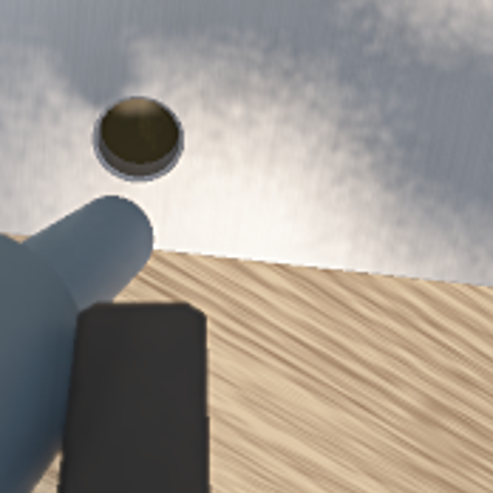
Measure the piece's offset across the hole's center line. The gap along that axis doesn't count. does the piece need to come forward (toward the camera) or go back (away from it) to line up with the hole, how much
forward, 2.2 mm
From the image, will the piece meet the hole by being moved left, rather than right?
No
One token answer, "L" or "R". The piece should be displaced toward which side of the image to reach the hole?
R
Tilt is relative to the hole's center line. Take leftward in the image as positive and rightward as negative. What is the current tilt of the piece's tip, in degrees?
-12°
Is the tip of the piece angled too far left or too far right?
Too far right
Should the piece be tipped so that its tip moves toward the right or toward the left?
Its tip should move toward the left.
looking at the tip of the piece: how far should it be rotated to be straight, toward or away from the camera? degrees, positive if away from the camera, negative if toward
-15°
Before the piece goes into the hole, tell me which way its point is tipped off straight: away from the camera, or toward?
Away
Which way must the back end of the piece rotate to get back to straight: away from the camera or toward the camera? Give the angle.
Away from the camera, 15°
